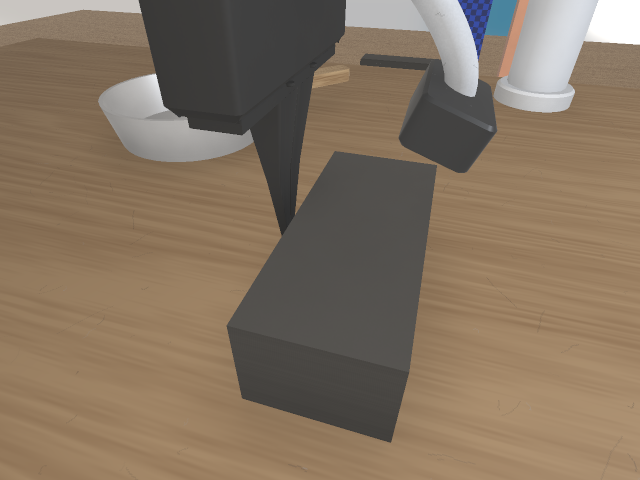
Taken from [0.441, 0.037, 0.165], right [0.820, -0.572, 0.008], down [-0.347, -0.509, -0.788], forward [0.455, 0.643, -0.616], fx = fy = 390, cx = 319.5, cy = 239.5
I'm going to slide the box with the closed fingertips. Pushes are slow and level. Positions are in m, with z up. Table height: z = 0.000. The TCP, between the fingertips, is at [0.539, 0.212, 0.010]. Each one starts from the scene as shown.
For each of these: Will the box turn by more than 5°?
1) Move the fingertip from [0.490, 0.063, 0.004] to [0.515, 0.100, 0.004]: No
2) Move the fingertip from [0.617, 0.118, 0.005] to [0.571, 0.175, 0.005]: Yes
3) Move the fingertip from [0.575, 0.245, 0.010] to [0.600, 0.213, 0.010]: Yes
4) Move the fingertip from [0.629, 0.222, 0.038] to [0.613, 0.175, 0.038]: Yes
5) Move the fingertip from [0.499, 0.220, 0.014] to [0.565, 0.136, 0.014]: No
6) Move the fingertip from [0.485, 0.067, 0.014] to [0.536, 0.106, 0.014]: Yes
